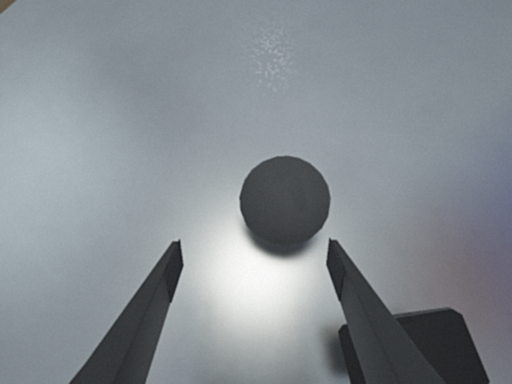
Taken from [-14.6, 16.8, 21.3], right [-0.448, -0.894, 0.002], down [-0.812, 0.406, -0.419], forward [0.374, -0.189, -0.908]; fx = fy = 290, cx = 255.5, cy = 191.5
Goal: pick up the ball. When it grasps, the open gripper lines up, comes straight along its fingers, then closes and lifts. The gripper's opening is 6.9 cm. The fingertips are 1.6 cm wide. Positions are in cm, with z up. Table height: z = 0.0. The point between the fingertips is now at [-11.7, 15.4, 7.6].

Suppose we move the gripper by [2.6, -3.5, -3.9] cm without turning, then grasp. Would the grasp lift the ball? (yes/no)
yes

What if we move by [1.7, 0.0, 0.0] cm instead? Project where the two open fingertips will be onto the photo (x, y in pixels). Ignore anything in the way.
[170, 221] and [308, 220]

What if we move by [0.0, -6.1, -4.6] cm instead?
[285, 227] and [389, 226]

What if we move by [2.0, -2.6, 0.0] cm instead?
[215, 196] and [348, 195]

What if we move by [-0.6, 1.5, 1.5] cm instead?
[145, 273] and [312, 271]

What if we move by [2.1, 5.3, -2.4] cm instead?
[86, 272] and [213, 271]
